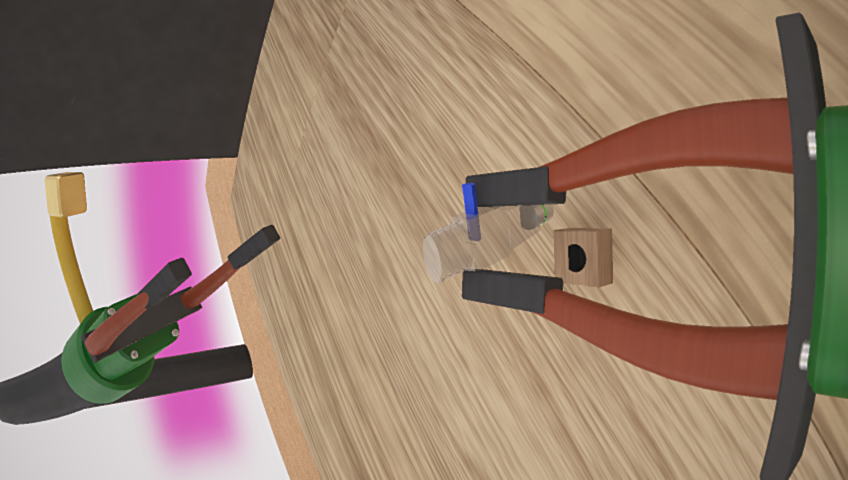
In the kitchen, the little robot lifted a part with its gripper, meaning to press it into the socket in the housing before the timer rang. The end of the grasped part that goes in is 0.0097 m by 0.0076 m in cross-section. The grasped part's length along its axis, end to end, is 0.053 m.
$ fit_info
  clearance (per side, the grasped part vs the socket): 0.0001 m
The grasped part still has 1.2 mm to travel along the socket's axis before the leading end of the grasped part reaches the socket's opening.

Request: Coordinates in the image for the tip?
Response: [543, 208]

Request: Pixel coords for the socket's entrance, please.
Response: [574, 258]

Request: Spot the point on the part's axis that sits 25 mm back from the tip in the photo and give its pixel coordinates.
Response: [497, 229]

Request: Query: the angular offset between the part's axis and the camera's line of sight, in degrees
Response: 41

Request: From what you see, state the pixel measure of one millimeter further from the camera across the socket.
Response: 2.3

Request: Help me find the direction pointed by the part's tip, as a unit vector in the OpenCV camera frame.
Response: [0.78, -0.32, 0.54]

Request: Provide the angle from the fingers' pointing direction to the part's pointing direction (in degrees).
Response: 88

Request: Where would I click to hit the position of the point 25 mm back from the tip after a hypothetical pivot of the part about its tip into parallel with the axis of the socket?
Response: [493, 212]

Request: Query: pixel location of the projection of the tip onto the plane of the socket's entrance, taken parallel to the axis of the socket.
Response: [545, 208]

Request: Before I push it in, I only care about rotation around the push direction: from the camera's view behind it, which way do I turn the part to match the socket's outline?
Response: Counterclockwise

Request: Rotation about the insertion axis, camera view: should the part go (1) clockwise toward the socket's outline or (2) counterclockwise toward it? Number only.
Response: 2

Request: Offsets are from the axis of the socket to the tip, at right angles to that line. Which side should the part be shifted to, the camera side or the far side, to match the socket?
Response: The camera side, 10.3 mm.

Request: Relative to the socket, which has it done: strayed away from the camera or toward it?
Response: away
